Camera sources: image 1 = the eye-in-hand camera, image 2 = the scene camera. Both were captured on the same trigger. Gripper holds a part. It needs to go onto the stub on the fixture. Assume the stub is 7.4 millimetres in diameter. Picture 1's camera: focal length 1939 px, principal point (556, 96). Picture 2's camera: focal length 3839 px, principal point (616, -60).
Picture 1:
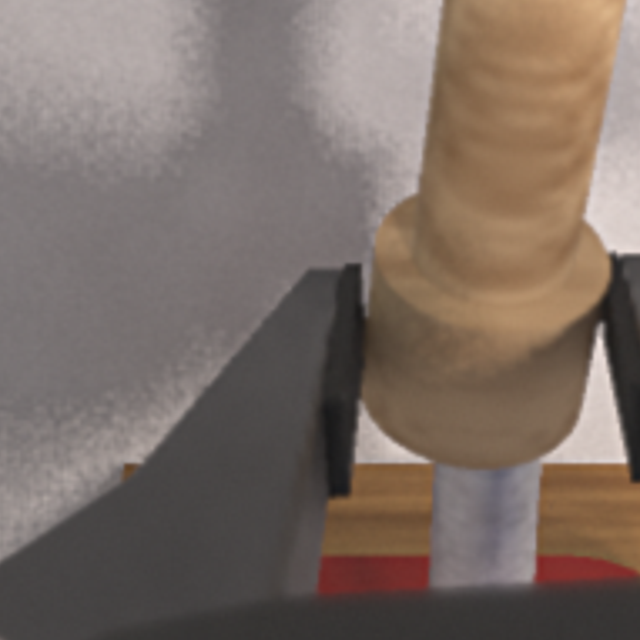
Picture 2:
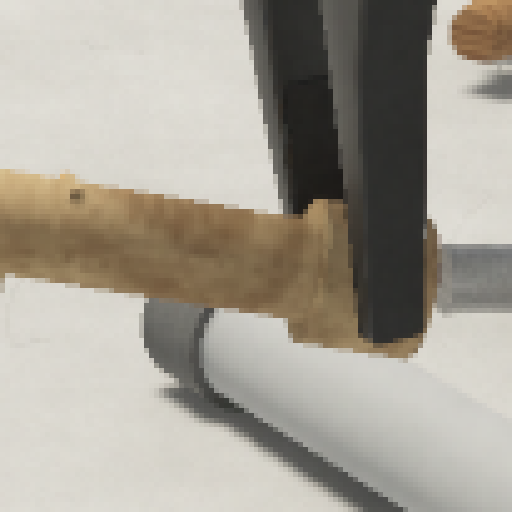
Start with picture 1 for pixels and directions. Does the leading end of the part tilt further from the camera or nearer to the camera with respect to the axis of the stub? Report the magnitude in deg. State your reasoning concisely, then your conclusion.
If it were straight, the part would be seen about 56° from end-on
It's seen about 47° from end-on
Its rear end leans 56 - 47 = 9° nearer to the camera, so its leading end points further from the camera
=> 9 deg further
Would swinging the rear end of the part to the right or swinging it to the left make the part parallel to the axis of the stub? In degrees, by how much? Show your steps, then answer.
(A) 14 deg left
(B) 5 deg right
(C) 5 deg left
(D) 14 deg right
Leading end at (470, 391)
20 mm back along its center line: (508, 156)
If it were straight, that would be at (483, 128)
The difference has a component of 26.7 px to the right
At about 15.99 px/mm, that's 26.7 / 15.99 = 1.7 mm
Its rear end leans asin(1.7 / 20) = 5° that way, so its leading end points to the left
=> C
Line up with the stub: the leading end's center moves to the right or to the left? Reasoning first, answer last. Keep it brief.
Leading end at (470, 391), stub at (489, 432)
Gap along the axis ≈ 3.1 mm
Pushed straight on, it lands at (469, 429)
Its miss has a component of 20.1 px to the left
Scale that way ≈ 14.65 px/mm
Offset = 20.1 / 14.65 = 1.4 mm
=> Right
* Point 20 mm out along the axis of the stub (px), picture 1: (502, 175)
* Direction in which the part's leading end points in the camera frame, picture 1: [-0.14, 0.82, 0.56]
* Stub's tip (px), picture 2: (442, 279)
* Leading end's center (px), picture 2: (417, 288)
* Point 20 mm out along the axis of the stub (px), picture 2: (259, 284)
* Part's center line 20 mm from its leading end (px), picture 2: (235, 258)
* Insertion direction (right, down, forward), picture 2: [0.94, 0.01, 0.35]
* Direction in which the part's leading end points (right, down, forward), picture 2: [0.93, 0.18, 0.32]
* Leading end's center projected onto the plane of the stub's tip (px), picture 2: (446, 287)
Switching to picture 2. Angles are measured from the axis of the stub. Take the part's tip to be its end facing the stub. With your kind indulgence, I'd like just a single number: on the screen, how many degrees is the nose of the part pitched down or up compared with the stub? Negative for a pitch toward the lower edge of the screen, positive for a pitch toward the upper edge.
-10°
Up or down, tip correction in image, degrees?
Up 10°
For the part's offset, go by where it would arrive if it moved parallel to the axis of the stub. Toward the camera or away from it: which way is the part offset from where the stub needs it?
Toward
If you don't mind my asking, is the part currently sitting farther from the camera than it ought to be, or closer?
closer
